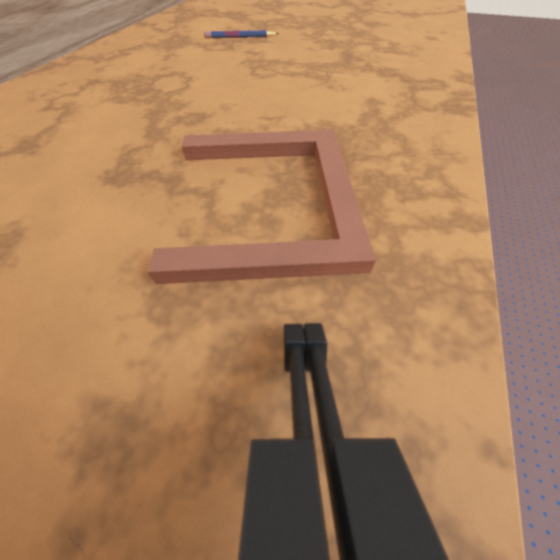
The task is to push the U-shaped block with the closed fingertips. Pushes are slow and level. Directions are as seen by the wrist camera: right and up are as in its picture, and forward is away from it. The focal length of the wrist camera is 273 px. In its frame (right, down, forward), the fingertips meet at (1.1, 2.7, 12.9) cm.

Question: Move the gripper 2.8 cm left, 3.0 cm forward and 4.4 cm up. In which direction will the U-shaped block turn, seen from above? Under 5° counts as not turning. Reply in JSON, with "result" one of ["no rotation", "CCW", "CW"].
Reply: {"result": "CW"}

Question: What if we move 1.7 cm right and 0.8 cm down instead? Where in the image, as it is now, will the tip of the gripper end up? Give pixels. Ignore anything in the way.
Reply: (339, 353)

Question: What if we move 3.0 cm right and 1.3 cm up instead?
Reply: (366, 309)

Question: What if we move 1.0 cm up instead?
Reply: (302, 316)
